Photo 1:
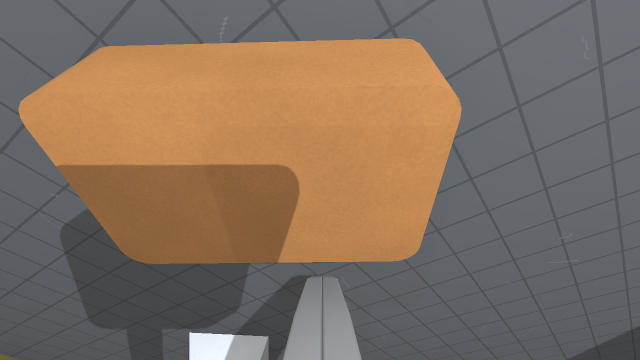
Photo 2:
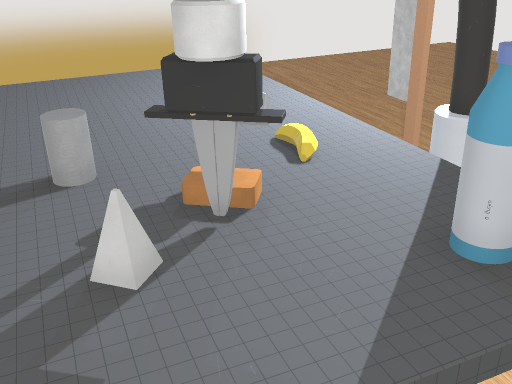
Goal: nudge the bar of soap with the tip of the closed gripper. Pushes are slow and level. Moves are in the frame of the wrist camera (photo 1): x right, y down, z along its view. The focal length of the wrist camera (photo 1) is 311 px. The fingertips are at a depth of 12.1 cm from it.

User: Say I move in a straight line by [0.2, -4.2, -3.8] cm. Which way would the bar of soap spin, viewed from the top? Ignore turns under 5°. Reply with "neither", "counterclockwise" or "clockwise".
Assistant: counterclockwise
